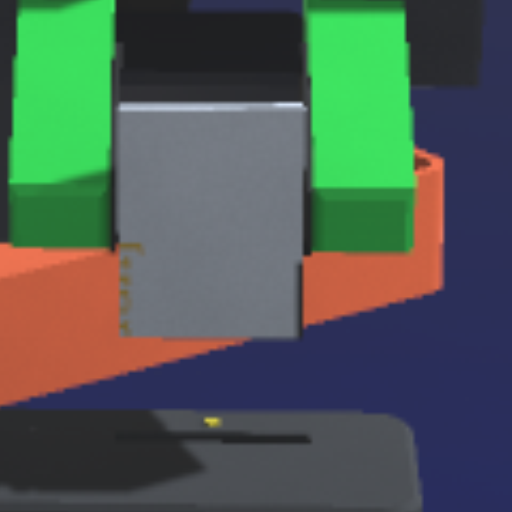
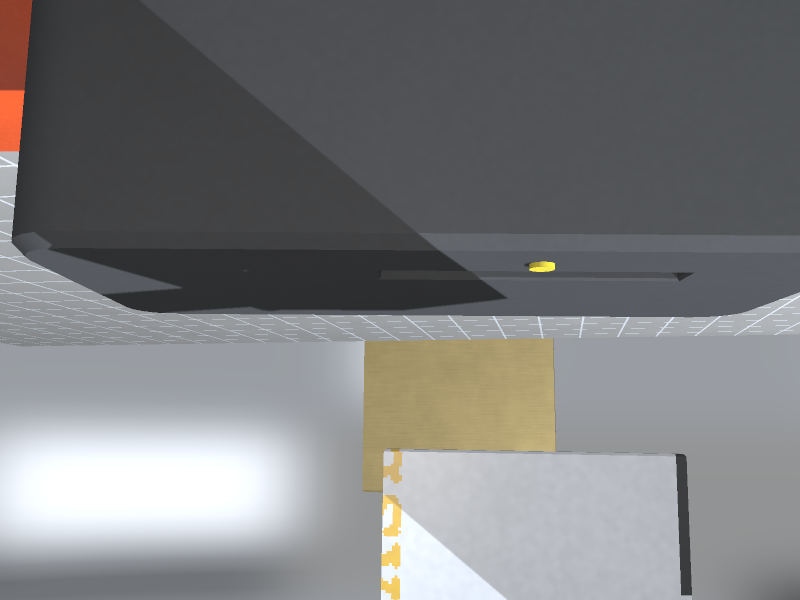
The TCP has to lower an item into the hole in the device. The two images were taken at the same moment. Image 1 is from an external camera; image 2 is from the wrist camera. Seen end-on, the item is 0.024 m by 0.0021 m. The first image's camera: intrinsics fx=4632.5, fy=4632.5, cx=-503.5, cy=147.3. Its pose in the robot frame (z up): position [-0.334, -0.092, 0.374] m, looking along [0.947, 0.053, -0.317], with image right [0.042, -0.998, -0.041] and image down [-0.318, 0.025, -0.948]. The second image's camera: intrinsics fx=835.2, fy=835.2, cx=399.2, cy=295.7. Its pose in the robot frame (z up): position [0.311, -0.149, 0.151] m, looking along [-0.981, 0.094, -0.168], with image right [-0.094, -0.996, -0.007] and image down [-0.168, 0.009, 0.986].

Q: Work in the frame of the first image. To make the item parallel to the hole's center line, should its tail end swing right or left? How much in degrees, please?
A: 1 degree right

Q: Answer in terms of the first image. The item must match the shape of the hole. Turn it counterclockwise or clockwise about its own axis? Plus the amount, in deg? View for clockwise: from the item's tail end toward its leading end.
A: 0 degrees

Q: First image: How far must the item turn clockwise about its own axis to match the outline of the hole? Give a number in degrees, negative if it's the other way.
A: 0
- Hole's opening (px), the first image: (212, 436)
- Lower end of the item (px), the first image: (211, 335)
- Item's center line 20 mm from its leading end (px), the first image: (210, 193)
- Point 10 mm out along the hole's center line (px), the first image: (212, 366)
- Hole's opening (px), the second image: (532, 276)
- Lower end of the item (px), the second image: (532, 451)
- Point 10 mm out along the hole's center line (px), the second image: (534, 396)
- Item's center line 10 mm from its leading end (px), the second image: (534, 580)
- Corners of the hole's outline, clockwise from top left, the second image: (380, 270), (691, 273), (677, 280), (381, 278)
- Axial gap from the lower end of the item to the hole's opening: 14.4 mm
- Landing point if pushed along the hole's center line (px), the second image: (529, 275)
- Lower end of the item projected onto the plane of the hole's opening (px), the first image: (210, 436)

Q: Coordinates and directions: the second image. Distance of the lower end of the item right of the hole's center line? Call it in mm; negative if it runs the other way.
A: -0.2
